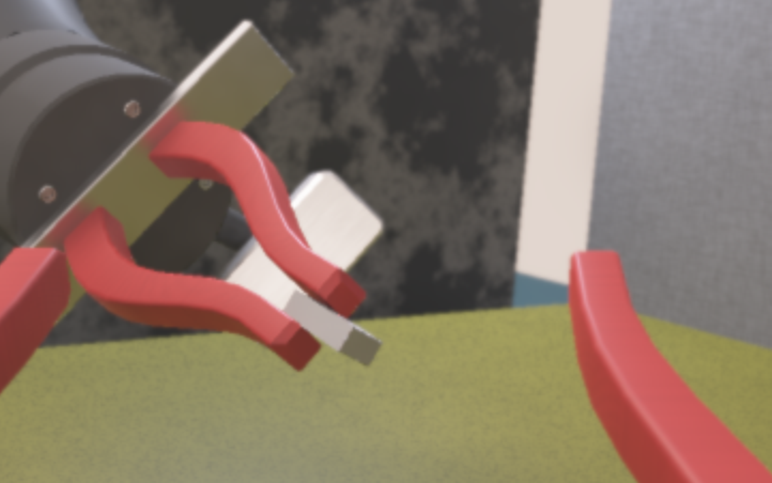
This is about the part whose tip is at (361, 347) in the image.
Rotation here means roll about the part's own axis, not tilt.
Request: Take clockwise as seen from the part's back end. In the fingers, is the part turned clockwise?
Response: yes
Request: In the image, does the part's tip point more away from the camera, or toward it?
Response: toward
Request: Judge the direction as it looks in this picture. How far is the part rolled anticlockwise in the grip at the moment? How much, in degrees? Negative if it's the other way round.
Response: 13
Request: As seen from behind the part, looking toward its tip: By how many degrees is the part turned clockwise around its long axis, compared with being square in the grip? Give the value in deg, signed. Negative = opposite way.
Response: 13
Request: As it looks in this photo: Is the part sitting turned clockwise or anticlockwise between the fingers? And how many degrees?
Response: 13 deg anticlockwise
